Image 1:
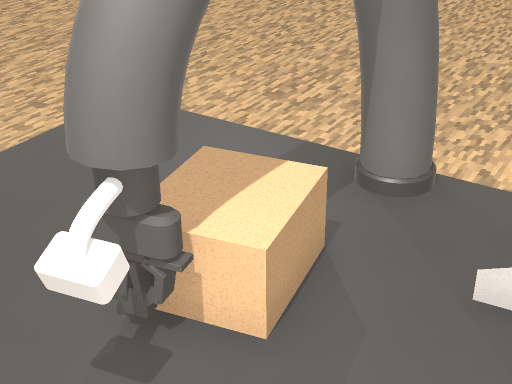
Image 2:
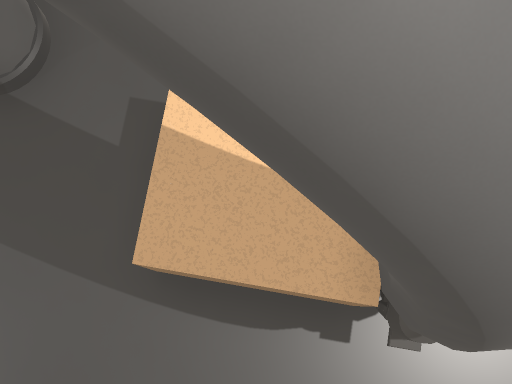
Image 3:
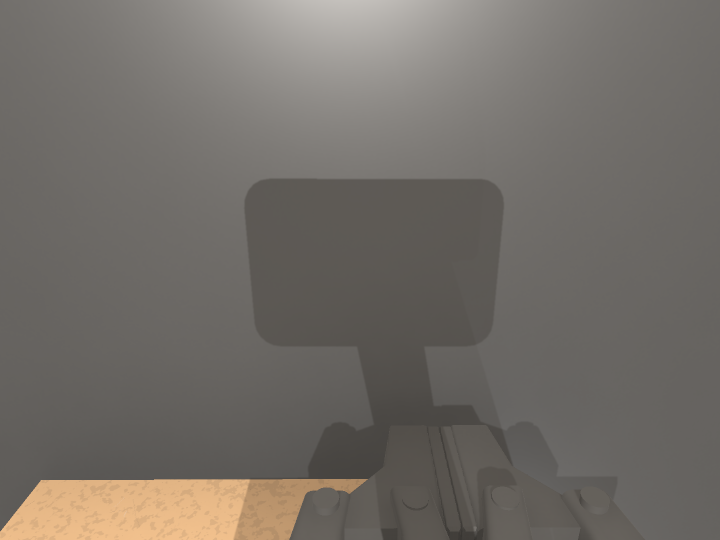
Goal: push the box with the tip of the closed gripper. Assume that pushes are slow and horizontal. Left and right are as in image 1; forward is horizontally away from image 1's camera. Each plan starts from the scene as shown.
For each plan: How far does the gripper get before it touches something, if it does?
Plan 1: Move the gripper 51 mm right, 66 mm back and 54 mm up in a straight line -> All the way
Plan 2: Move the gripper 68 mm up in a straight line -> All the way
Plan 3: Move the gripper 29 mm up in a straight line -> All the way
